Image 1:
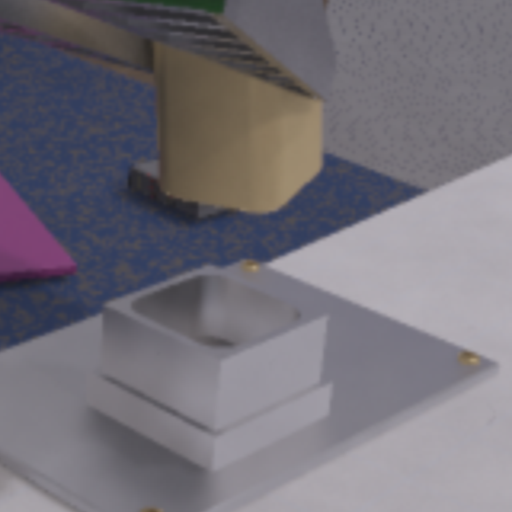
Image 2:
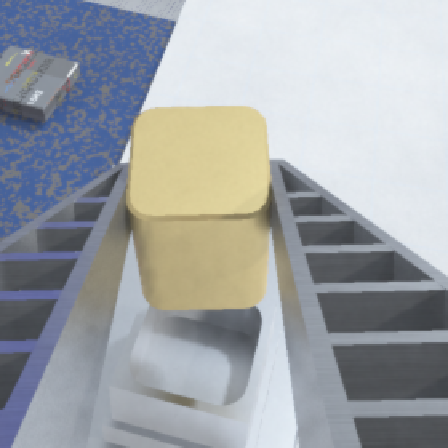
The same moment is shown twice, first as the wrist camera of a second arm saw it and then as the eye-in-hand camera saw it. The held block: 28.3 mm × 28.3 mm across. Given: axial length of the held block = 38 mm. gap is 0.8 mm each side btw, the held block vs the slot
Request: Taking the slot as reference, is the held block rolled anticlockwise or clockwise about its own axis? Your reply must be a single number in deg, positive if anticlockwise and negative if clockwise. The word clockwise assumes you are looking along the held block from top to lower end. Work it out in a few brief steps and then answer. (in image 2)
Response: Across its lower end, its midline runs from (147, 255) to (261, 253)
Matched to the slot, that would run from (150, 242) to (260, 266)
So it's rolled about 15° anticlockwise
=> 15
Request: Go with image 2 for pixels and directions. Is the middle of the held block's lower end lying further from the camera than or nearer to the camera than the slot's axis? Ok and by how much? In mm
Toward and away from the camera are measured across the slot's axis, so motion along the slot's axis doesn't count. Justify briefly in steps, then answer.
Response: Image 2: lower end at (204, 254), slot at (197, 340)
Image 1: lower end at (240, 179), slot at (215, 309)
Let g be the gap along the axis, d the offset away from image 2's camera, and s the offset to the right in image 2
s ≈ 0.9 mm
In image 2 it looks 19.1 mm out along the axis: 0.52 g + 0.86 d = 19.1
In image 1 it looks 28.0 mm out along the axis: 0.91 g + 0.38 d - 0.19 s = 28.0
Solving: g = 29.0 mm, d = 4.7 mm
=> further, 4.7 mm
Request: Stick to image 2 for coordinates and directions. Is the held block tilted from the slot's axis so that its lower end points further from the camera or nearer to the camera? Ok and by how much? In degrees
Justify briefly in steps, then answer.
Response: If it were straight, the held block would be seen about 37° from end-on
It's seen about 30° from end-on
Its top leans 37 - 30 = 7° nearer to the camera, so its lower end points further from the camera
=> further, 7 deg
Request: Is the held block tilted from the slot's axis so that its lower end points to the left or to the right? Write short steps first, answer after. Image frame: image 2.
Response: Lower end at (204, 254)
30 mm back along its center line: (200, 180)
If it were straight, that would be at (208, 166)
The difference has a component of 7.1 px to the left
At about 4.78 px/mm, that's 7.1 / 4.78 = 1.5 mm
Its top leans asin(1.5 / 30) = 3° that way, so its lower end points to the right
=> right
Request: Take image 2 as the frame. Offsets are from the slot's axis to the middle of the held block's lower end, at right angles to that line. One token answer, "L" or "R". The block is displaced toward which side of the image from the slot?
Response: R
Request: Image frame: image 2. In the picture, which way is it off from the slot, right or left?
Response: right
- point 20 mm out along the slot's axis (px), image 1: (222, 224)
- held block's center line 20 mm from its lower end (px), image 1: (239, 90)
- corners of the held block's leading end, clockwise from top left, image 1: (154, 194), (212, 145), (325, 164), (271, 216)
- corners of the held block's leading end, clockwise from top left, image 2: (150, 207), (258, 204), (264, 306), (144, 309)
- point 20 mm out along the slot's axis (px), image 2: (199, 294)
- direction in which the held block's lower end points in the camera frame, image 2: [0.02, 0.70, 0.72]
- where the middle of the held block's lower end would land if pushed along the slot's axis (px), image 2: (201, 323)
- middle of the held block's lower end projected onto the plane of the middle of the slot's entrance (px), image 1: (229, 303)
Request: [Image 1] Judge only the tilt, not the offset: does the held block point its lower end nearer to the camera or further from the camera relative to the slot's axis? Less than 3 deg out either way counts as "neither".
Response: further
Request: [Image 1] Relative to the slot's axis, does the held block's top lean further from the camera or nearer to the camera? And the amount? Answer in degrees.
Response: nearer, 5 deg
